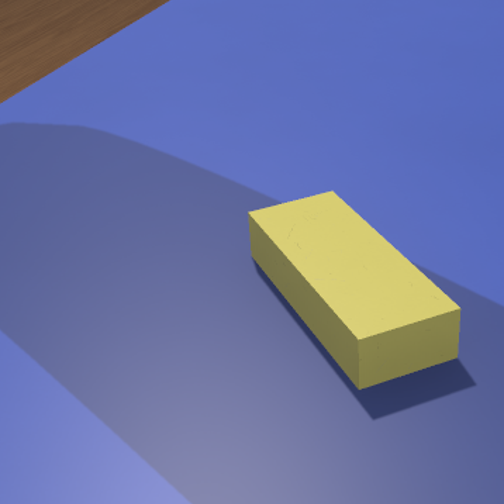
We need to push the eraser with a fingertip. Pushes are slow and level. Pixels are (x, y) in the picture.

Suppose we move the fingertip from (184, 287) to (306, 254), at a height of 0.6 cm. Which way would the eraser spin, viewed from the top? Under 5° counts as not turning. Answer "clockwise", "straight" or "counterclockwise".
clockwise

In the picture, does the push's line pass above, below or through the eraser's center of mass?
Above it

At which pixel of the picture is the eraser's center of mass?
(344, 279)

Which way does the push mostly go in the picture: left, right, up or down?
right
